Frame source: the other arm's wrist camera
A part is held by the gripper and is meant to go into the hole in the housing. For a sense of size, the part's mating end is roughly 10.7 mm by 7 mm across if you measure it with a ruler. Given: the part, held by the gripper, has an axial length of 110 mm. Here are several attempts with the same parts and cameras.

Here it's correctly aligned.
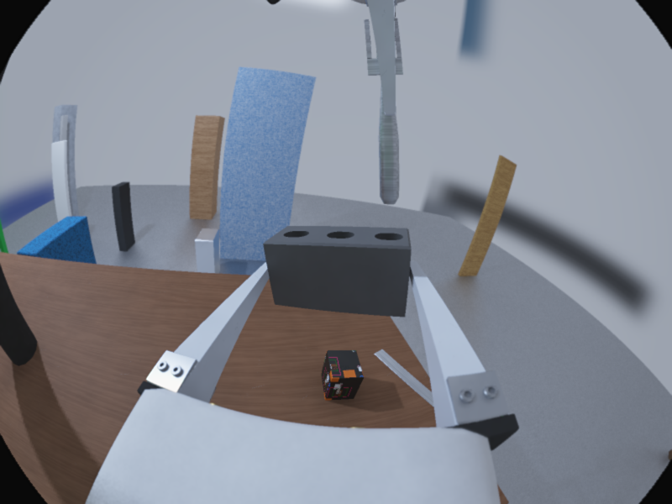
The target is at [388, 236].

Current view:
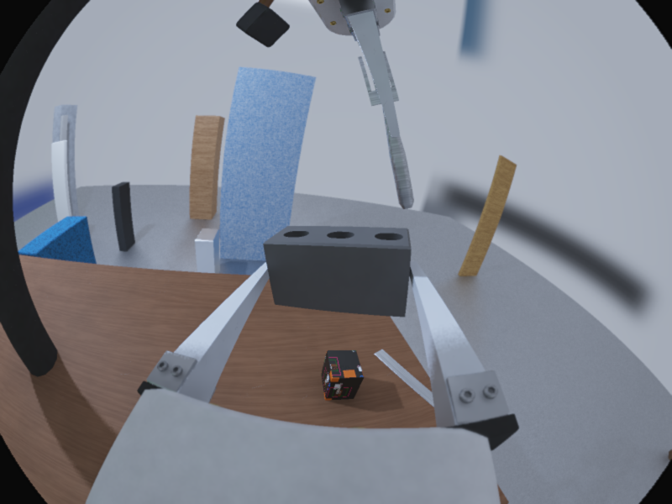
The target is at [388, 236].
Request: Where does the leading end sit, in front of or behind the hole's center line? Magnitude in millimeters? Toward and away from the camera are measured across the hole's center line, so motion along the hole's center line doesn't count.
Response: 30.5 mm behind
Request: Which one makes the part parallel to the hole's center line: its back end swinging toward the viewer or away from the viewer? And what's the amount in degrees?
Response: 0.3° toward
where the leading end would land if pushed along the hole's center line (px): [406, 223]

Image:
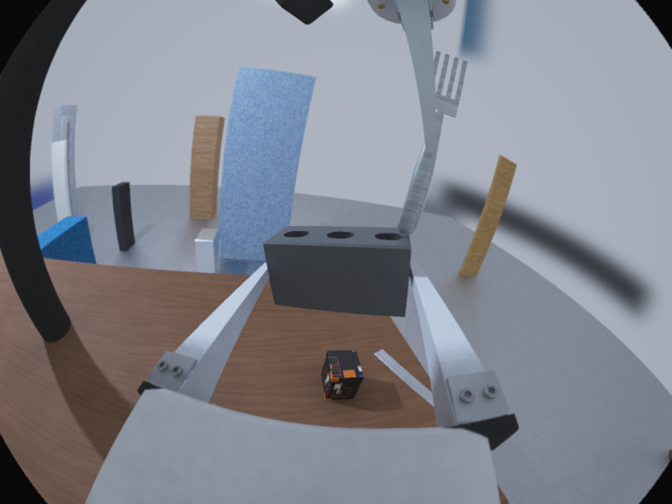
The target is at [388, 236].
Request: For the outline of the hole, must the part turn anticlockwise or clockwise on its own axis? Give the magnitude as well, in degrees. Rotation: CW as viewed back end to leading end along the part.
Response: 1.5° clockwise
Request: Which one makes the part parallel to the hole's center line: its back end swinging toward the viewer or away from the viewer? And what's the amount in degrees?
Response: 4.3° toward
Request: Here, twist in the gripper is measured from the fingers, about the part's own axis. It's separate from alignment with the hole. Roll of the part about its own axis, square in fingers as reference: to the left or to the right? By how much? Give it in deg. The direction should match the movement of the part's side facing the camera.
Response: 9.7° right
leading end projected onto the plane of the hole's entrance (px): [404, 237]

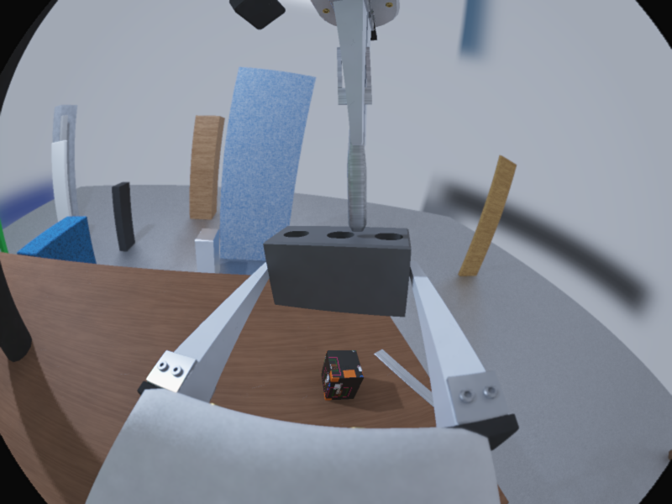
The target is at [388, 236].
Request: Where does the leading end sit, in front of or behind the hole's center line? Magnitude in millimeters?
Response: 0.6 mm behind
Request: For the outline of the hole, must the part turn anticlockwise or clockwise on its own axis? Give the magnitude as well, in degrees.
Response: 10.3° clockwise
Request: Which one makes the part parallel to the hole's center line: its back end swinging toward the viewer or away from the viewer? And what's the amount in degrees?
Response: 3.5° toward
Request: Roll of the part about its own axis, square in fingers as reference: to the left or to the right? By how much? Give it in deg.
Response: 10.3° right
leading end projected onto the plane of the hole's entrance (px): [357, 236]

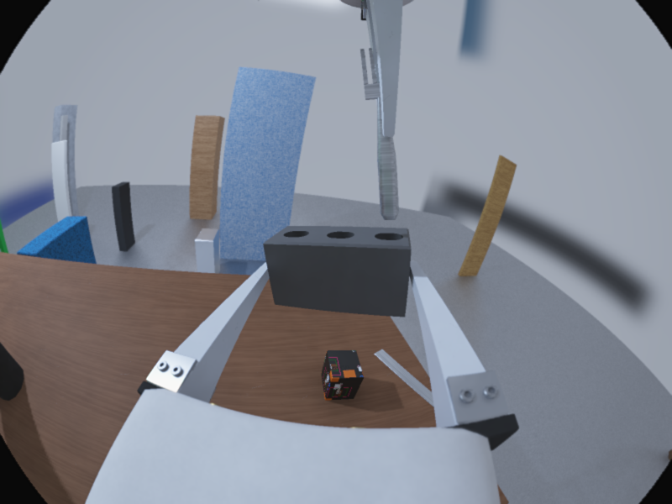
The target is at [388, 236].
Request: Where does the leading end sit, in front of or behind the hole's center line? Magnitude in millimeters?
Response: 1.6 mm behind
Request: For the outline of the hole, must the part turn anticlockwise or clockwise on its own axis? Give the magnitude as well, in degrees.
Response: 0.4° clockwise
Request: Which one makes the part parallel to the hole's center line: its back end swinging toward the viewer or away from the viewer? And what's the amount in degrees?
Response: 9.3° toward
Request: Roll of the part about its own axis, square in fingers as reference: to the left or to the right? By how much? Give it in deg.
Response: 9.7° left
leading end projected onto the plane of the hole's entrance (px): [389, 235]

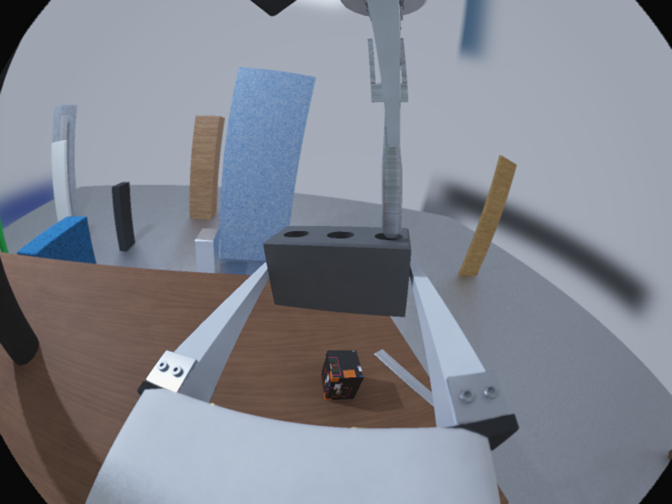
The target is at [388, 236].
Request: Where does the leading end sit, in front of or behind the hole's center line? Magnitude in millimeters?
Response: 5.6 mm in front
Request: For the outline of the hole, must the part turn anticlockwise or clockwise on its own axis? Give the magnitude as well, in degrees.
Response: 1.0° clockwise
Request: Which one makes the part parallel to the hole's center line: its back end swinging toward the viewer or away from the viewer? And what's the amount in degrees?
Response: 0.0°
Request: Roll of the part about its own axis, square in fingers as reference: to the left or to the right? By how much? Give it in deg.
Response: 2.1° right
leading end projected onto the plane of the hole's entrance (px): [391, 239]
